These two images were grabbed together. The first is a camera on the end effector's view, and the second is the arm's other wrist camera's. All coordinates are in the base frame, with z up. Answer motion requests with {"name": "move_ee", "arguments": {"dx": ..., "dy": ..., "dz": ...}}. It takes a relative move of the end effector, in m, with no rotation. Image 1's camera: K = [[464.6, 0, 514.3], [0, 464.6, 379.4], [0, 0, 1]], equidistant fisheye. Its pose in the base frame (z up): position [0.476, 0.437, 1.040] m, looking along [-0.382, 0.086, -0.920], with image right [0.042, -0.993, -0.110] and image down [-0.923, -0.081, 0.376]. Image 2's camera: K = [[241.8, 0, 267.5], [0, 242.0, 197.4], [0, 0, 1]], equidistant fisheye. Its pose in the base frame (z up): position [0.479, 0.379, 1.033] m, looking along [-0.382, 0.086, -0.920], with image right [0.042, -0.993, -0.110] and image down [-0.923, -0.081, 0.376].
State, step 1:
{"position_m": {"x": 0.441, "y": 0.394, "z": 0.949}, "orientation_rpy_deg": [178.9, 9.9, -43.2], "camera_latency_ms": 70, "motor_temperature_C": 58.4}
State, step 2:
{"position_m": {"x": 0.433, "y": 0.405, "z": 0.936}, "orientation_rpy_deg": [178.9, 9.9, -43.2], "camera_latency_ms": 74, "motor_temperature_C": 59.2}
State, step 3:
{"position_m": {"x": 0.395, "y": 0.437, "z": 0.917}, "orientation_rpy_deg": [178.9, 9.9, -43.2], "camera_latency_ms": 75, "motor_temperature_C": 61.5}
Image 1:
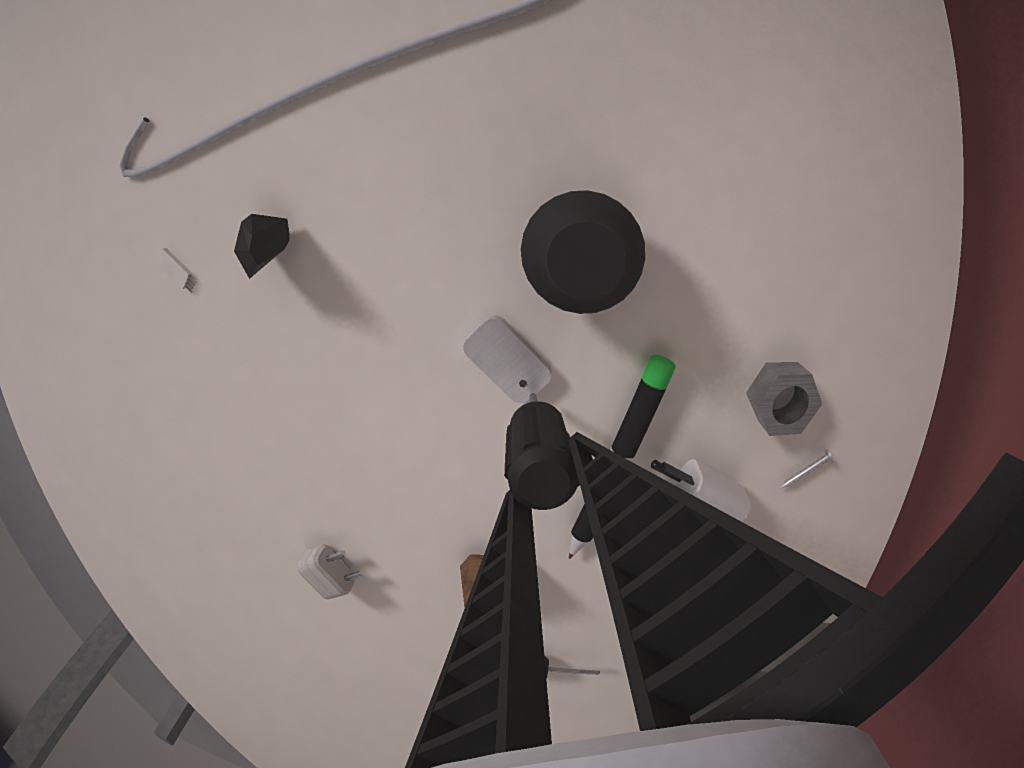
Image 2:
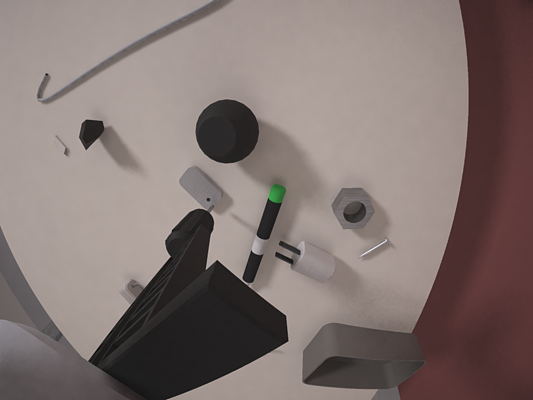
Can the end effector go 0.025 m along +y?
{"name": "move_ee", "arguments": {"dx": 0.000, "dy": 0.025, "dz": 0.000}}
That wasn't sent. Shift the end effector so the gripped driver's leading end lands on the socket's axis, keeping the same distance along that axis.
{"name": "move_ee", "arguments": {"dx": 0.004, "dy": 0.005, "dz": 0.000}}
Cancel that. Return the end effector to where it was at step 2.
{"name": "move_ee", "arguments": {"dx": 0.038, "dy": -0.032, "dz": 0.019}}
